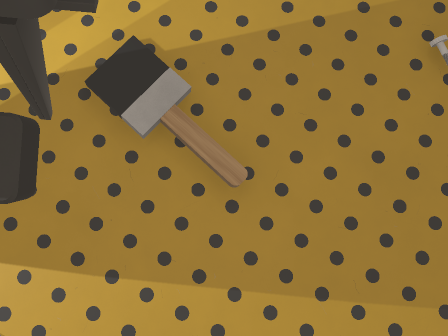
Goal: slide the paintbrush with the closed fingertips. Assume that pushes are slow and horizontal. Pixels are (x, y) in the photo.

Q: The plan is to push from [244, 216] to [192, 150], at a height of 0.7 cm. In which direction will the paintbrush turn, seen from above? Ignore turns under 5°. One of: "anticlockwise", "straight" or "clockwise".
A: straight
